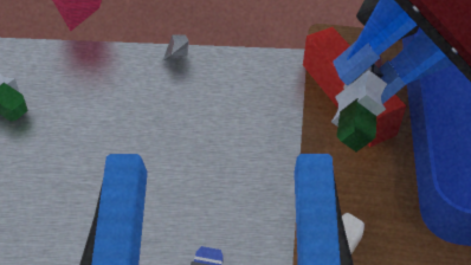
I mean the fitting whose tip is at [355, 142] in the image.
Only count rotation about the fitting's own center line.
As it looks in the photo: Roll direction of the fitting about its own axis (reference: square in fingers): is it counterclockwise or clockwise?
Counterclockwise

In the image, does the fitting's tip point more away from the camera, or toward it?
Toward

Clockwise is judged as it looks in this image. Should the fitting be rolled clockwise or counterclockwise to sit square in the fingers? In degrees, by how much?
Clockwise, 7.7°
